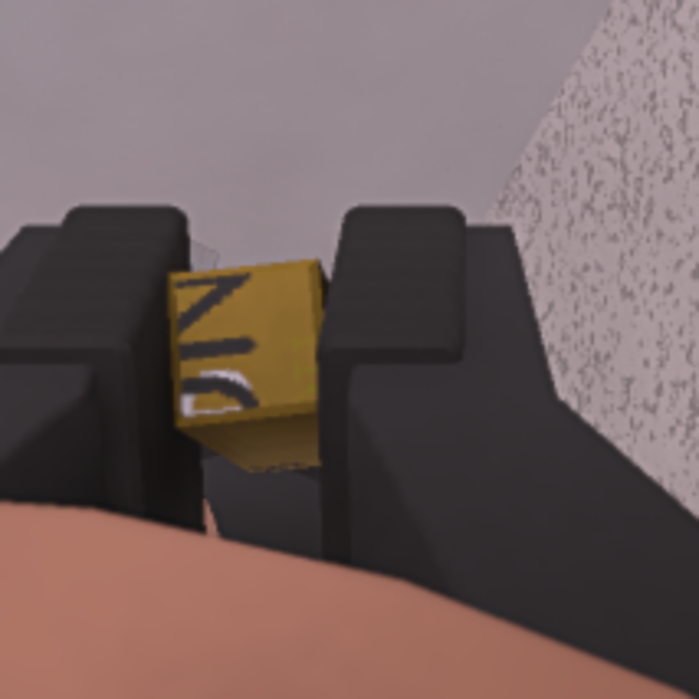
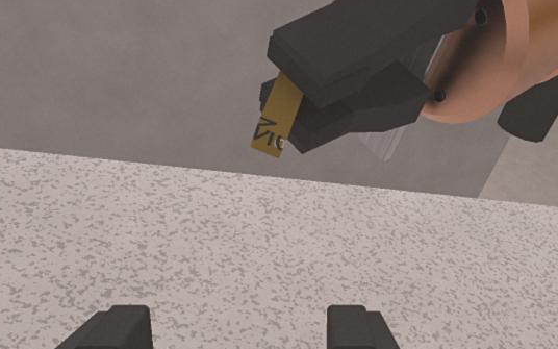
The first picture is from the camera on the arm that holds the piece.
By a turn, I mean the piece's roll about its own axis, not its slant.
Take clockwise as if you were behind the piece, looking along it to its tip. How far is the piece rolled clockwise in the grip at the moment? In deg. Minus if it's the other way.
-6

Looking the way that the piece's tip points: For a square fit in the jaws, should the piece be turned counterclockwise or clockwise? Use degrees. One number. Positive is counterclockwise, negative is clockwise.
-6

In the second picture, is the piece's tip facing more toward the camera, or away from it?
toward

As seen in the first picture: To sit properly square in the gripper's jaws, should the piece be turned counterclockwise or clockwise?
clockwise
